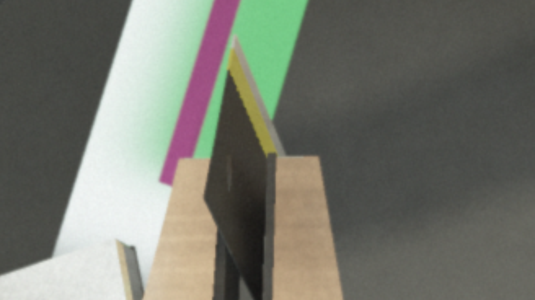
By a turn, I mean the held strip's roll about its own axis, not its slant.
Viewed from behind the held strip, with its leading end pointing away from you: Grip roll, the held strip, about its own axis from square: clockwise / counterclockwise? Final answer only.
Counterclockwise

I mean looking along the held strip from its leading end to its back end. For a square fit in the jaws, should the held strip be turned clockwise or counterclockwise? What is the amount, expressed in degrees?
Counterclockwise, 15°

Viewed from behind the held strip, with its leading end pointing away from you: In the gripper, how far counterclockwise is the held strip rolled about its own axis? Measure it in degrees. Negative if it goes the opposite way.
15
